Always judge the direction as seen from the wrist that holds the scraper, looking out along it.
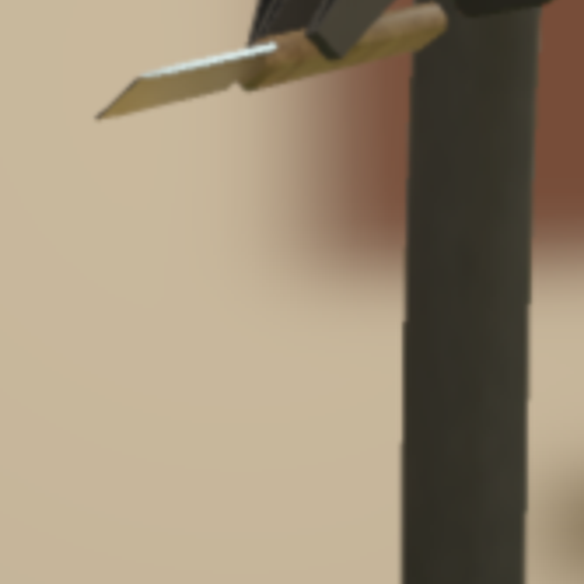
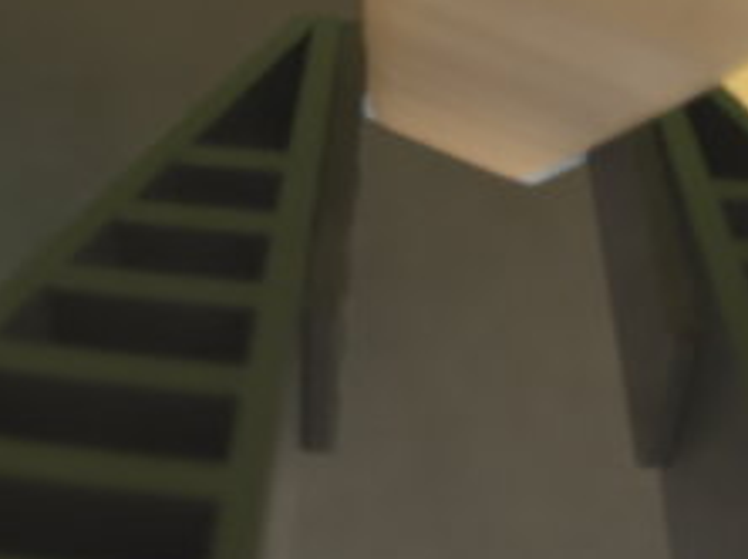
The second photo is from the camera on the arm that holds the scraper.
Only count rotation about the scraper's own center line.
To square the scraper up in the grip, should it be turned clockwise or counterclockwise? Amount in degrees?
counterclockwise, 19°
